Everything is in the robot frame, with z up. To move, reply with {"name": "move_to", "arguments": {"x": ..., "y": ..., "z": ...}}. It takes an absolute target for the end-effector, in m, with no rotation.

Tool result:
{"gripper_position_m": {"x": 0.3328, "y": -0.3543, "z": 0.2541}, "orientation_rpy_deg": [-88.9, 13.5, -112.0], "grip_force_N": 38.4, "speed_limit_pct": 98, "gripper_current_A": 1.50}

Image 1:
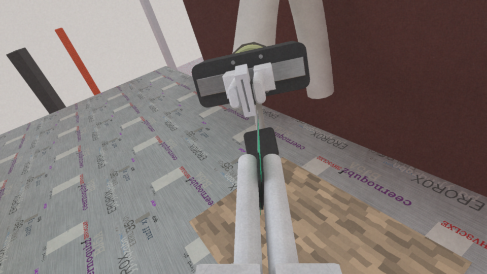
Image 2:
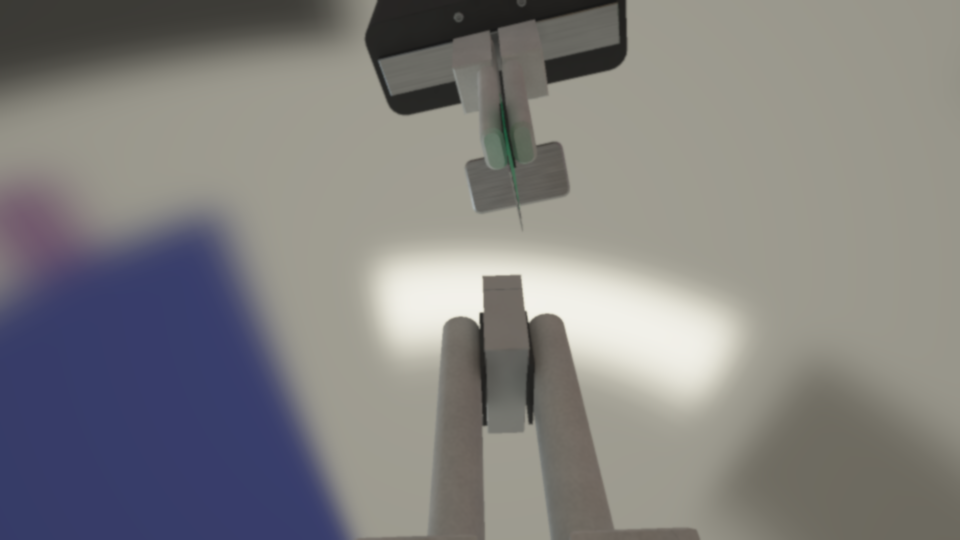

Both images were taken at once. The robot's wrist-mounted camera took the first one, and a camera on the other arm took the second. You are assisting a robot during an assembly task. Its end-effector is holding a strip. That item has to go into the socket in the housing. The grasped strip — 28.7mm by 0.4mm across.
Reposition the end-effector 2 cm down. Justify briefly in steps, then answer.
Now at {"x": 0.3328, "y": -0.3543, "z": 0.2541}
Move by {"x": 0.0000, "y": 0.0000, "z": -0.0200}
x: 0.3328 + 0.0000 = 0.3328
y: -0.3543 + 0.0000 = -0.3543
z: 0.2541 - 0.0200 = 0.2341
=> {"name": "move_to", "arguments": {"x": 0.3328, "y": -0.3543, "z": 0.2341}}
